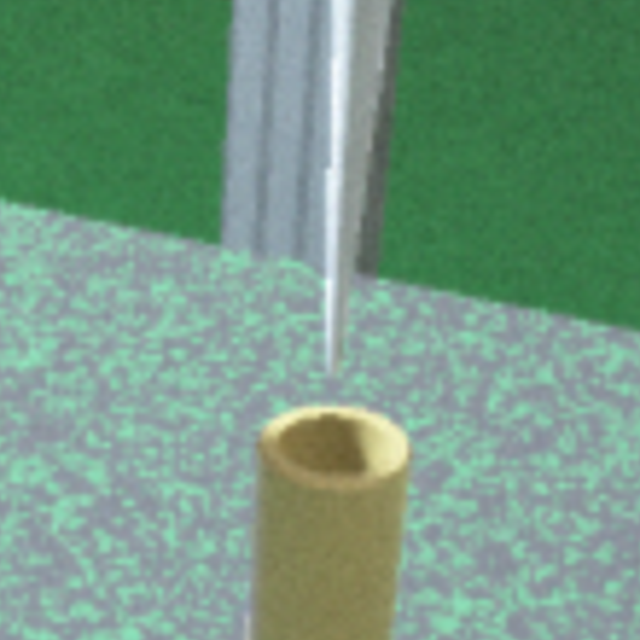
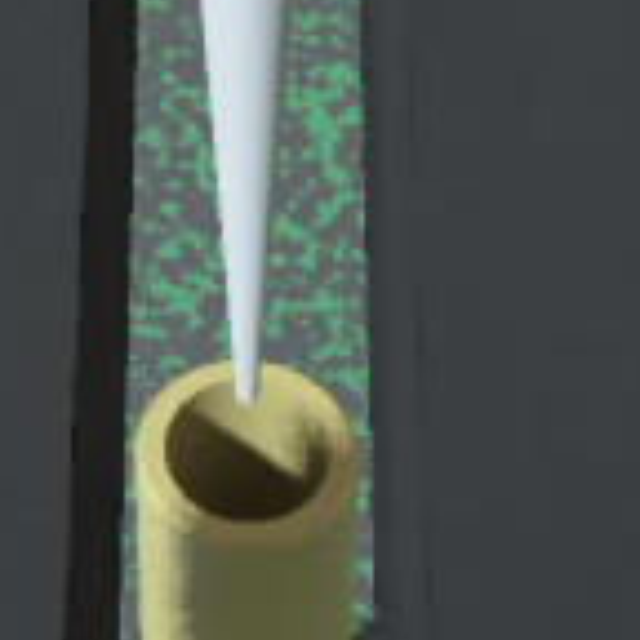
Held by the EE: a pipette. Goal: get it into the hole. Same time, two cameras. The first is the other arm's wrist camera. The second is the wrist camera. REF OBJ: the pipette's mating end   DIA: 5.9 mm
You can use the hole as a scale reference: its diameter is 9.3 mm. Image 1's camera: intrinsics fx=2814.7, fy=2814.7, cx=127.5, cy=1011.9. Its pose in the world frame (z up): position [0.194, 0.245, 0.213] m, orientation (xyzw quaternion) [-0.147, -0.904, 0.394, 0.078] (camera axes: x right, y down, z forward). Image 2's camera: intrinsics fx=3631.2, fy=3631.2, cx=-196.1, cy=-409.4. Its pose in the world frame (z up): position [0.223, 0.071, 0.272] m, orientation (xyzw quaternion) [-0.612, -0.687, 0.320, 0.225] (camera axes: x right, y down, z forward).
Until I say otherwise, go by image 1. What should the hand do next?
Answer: It's lined up and straight, so guide it straight in.

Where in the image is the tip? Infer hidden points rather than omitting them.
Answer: (332, 371)

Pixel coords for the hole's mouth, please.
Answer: (334, 444)

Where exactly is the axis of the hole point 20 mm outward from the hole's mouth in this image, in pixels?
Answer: (354, 214)

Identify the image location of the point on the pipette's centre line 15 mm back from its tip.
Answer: (347, 194)

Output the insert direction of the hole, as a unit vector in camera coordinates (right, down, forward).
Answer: [-0.03, 0.74, 0.68]

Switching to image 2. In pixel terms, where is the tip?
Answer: (247, 394)

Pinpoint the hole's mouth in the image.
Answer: (247, 449)

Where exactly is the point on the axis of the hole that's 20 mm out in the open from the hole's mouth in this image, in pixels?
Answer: (247, 239)

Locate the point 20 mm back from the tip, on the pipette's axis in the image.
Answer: (248, 173)

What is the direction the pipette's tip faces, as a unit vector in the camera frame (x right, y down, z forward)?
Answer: [0.08, 0.72, 0.69]

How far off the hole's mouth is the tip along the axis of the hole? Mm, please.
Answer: 7 mm

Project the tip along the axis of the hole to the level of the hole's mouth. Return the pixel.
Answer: (247, 461)

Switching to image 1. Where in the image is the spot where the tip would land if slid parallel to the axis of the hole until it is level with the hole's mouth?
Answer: (326, 446)
